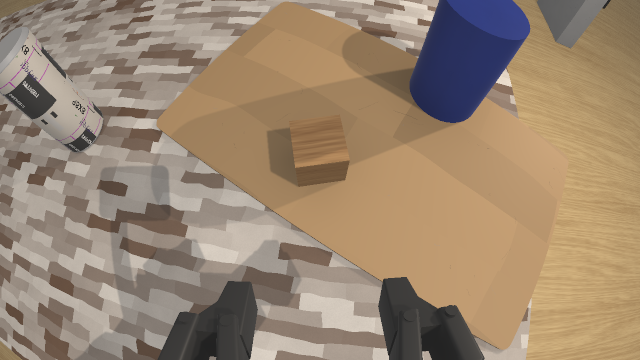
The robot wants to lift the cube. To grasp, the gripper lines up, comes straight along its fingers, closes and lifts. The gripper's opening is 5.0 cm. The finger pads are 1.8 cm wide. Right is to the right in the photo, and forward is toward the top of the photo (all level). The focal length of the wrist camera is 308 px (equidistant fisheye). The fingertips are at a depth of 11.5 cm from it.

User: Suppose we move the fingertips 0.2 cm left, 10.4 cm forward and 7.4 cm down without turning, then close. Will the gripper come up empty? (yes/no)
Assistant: no

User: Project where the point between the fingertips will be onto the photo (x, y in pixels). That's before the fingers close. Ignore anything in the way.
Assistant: (315, 145)

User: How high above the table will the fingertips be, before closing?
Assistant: 2.2 cm

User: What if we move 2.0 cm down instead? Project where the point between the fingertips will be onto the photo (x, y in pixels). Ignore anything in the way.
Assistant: (317, 296)

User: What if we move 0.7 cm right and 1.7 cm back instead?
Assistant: (336, 339)

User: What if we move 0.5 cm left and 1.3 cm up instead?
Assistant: (304, 297)

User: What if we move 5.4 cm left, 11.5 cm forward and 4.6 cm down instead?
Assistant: (237, 113)
